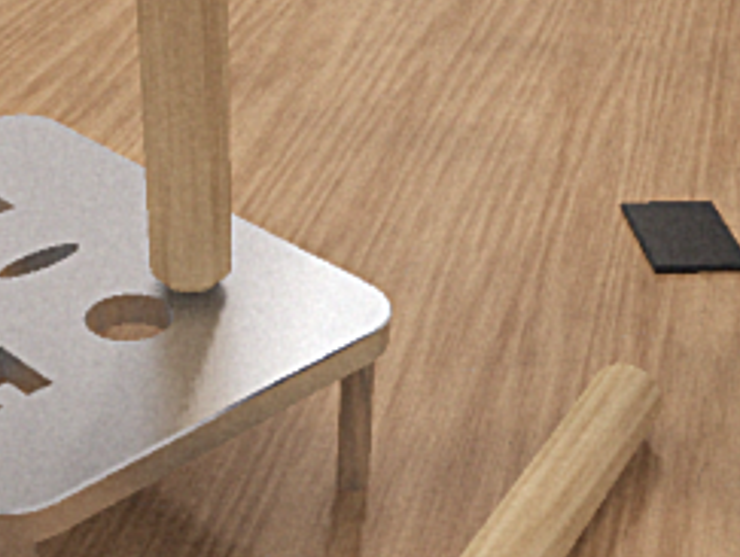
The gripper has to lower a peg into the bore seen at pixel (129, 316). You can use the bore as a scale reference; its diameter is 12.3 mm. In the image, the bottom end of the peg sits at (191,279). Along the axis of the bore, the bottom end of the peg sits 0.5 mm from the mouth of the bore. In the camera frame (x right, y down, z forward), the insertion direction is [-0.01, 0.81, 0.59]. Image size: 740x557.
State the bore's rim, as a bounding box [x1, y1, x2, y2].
[84, 293, 173, 341]
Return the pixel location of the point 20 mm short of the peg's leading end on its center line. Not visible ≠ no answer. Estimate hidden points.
(187,150)
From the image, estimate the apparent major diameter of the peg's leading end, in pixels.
53
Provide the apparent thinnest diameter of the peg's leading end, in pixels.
27
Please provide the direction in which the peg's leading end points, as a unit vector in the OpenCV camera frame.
[-0.01, 0.81, 0.58]
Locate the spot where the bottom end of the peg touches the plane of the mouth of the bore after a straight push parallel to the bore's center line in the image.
(191,282)
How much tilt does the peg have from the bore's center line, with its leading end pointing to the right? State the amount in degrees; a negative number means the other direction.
0
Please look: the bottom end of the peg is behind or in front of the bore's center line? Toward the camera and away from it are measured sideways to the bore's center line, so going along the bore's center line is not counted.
behind
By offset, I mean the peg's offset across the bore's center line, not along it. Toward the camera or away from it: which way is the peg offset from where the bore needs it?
Away
